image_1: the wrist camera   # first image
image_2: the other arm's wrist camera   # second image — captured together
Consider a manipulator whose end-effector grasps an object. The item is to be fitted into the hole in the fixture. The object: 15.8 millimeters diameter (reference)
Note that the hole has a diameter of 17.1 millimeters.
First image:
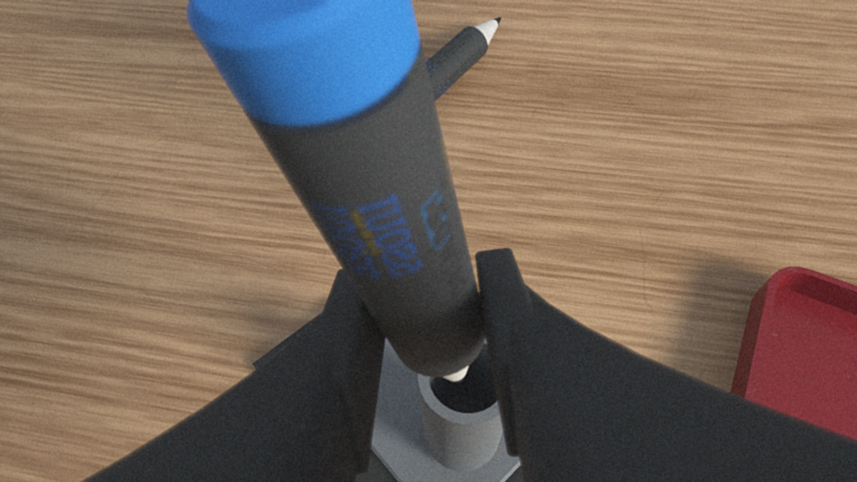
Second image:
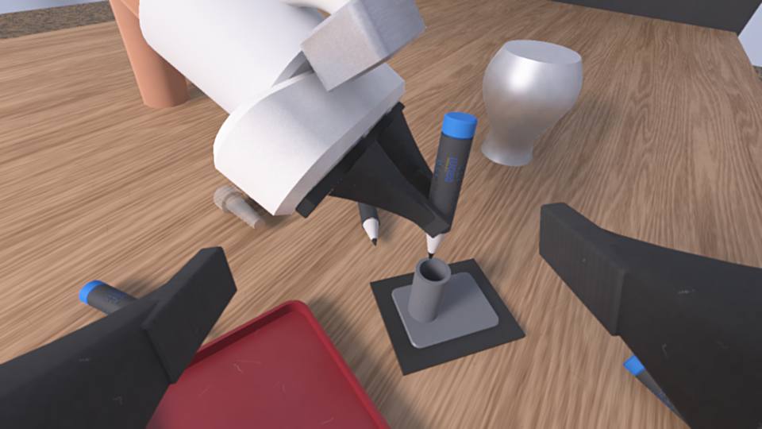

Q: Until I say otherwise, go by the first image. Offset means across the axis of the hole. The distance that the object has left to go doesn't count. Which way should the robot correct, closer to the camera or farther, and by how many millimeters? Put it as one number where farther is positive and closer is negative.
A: +4.0 mm
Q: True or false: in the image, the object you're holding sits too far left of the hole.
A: True
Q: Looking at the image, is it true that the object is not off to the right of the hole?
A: Yes
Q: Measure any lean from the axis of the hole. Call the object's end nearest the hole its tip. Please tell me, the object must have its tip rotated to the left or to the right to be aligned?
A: To the left.
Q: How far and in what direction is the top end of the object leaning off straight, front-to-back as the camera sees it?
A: 3° toward the camera
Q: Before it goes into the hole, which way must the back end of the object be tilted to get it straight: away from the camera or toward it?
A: The back end must be tilted 3° away from the camera.
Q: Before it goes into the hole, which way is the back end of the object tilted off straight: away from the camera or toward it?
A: The back end is tilted 3° toward the camera.
